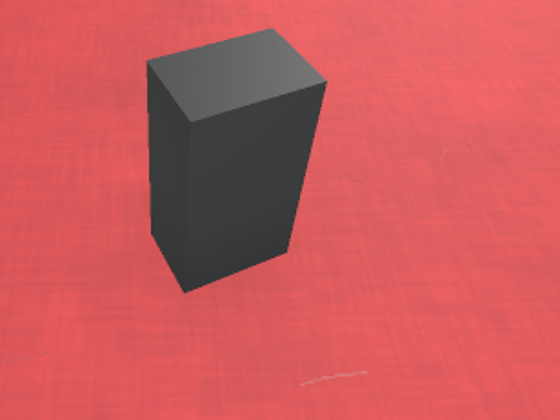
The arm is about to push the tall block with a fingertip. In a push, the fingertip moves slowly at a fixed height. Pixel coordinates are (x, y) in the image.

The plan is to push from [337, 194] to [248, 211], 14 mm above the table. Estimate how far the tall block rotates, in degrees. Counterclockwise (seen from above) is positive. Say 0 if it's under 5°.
0
